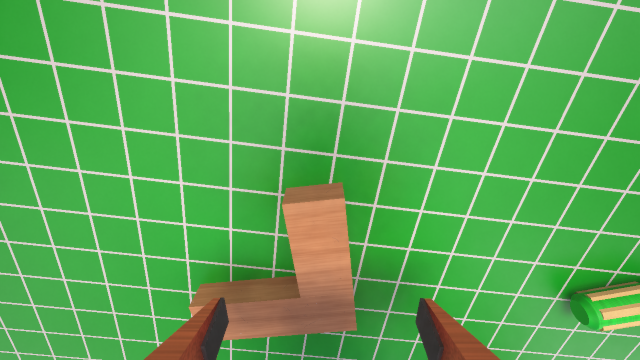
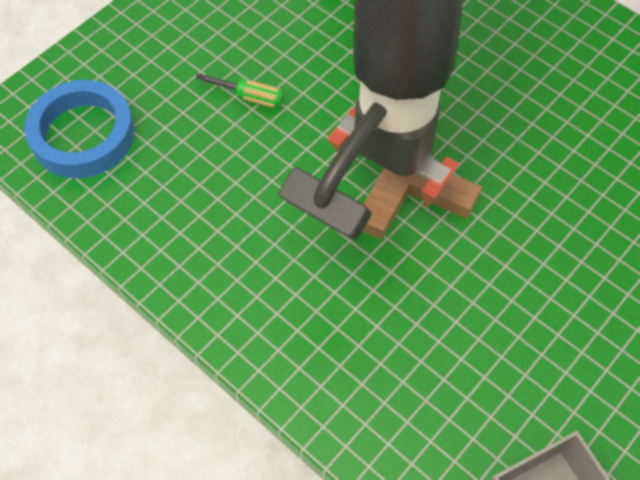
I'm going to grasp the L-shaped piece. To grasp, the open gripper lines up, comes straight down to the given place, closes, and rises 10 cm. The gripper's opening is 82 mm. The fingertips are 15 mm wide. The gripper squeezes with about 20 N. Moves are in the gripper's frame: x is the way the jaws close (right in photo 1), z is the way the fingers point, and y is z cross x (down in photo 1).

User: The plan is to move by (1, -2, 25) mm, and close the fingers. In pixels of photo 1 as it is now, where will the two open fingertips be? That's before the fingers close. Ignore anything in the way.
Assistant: (243, 265) and (403, 265)

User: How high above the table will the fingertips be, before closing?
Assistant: 18 mm

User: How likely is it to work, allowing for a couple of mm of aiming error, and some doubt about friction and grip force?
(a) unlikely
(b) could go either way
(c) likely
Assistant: b
